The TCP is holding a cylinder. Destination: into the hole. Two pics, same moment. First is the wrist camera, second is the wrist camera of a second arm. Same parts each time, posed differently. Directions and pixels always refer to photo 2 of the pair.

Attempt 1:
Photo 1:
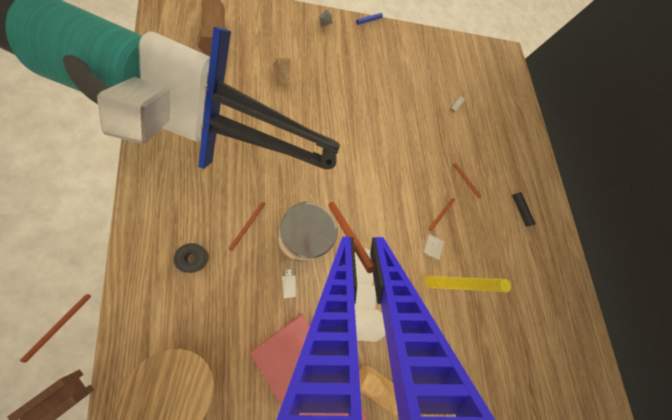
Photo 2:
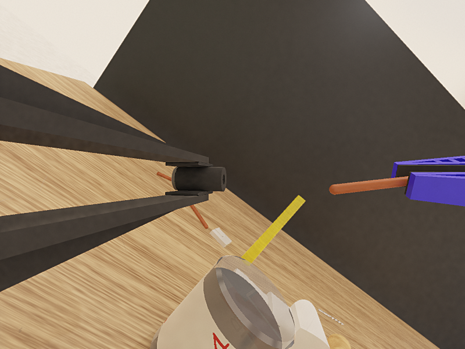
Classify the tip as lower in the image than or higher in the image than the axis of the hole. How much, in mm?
lower, 4.7 mm

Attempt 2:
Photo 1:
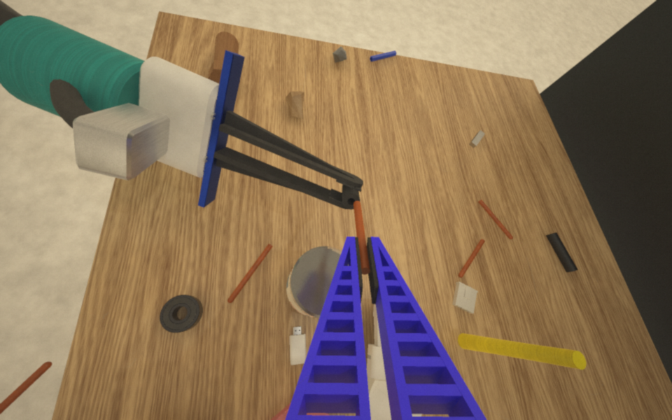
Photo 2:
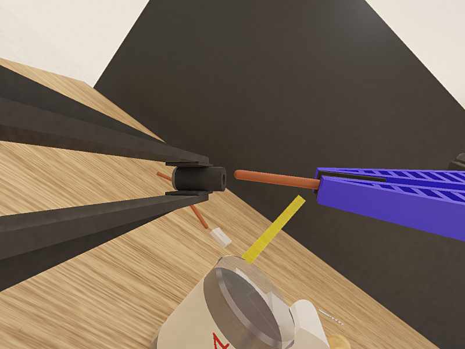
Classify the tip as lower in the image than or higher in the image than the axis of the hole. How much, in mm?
higher, 3.2 mm

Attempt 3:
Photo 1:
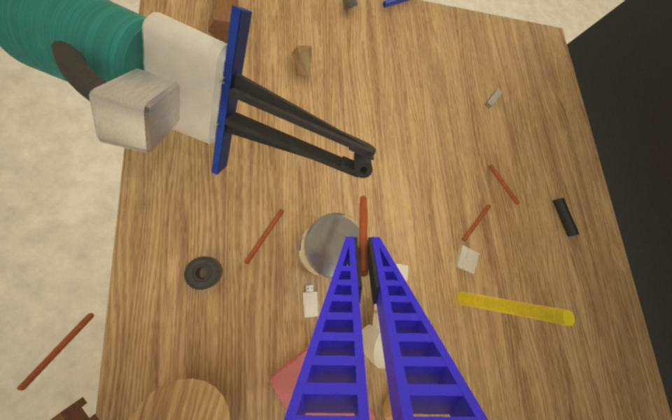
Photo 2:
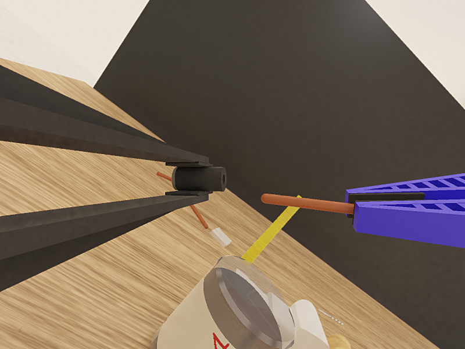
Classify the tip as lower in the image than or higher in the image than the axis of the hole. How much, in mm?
lower, 9.9 mm

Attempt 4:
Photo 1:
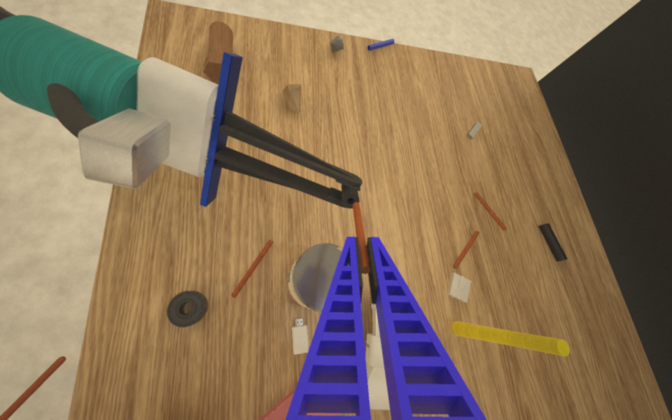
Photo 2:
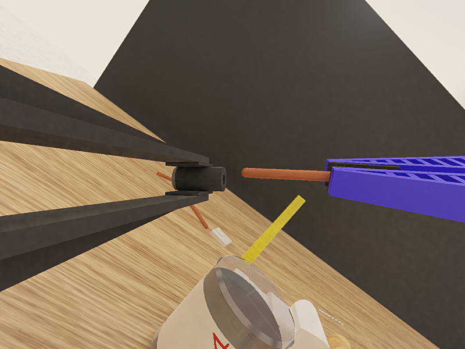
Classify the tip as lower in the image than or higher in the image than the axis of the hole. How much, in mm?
higher, 4.0 mm
